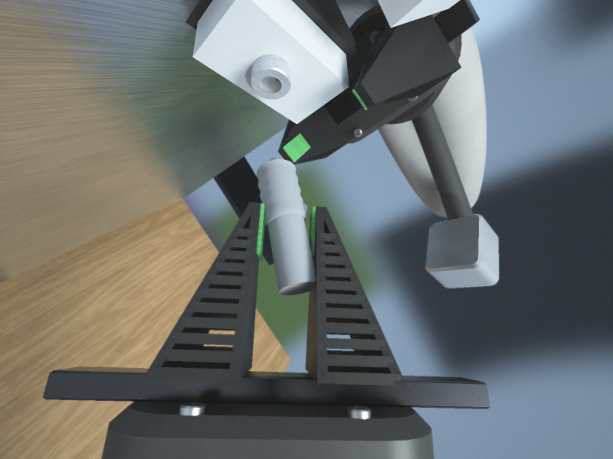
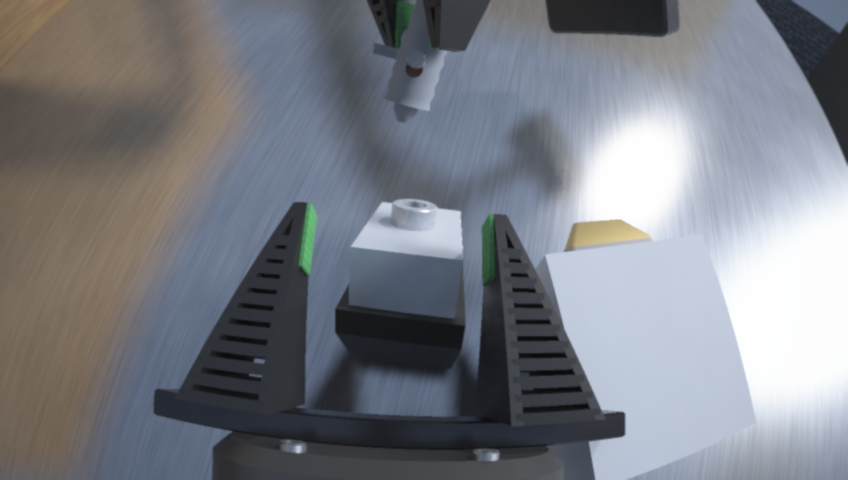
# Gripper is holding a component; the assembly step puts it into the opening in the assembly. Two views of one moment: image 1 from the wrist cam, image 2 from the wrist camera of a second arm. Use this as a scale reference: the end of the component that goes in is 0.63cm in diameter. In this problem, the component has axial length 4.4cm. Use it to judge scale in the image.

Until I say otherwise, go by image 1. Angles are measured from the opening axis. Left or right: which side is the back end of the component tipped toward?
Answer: Right
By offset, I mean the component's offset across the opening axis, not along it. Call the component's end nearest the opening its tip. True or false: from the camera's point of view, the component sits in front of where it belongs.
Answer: False
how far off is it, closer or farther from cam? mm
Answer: farther, 8.0 mm
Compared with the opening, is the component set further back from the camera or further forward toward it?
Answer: Further back
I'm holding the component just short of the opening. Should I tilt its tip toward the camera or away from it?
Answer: Toward the camera.
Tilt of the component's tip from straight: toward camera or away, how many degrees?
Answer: Away, 7°
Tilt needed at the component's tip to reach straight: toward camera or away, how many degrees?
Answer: Toward, 7°
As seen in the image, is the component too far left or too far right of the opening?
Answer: Too far right
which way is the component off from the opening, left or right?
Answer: right
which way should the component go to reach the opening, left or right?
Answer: left
